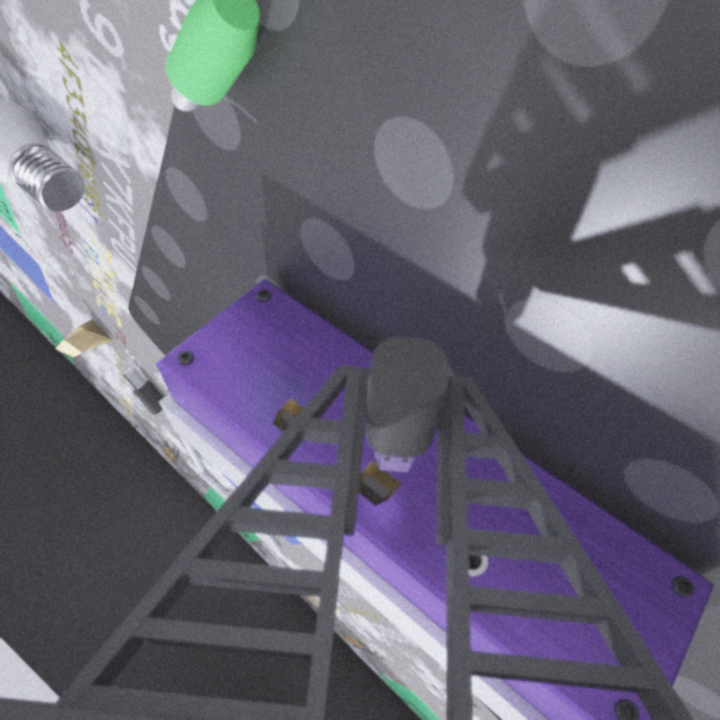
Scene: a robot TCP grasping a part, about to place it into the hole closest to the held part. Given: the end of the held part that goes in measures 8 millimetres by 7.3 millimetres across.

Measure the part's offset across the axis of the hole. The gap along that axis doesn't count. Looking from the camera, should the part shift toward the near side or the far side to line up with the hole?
Near side
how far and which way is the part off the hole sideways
2.8 mm right
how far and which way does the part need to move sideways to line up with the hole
2.8 mm left
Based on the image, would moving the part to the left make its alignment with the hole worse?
No
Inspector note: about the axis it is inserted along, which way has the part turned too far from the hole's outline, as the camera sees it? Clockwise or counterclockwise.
counterclockwise
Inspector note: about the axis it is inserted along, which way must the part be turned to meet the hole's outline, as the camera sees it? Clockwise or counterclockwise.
clockwise
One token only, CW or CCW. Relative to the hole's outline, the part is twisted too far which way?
CCW
